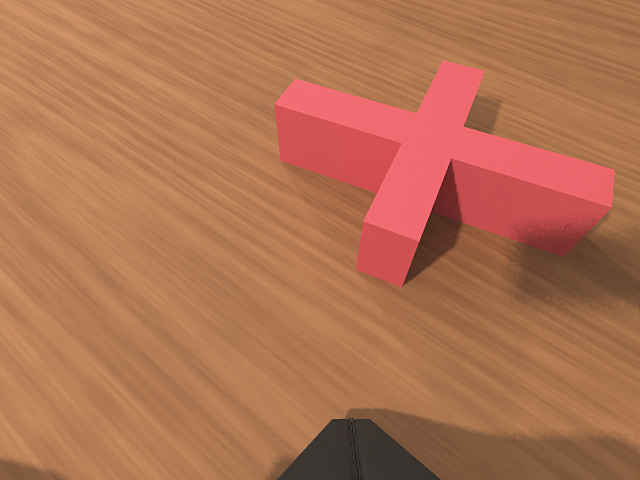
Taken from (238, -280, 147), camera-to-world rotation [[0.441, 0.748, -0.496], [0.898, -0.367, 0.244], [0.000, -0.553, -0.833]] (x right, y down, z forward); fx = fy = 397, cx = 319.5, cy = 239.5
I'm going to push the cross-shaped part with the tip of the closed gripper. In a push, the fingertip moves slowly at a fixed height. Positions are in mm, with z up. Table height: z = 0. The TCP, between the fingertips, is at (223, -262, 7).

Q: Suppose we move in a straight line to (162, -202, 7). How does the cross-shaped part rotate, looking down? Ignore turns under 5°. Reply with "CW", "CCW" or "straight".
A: straight

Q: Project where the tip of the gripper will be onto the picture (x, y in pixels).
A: (403, 220)
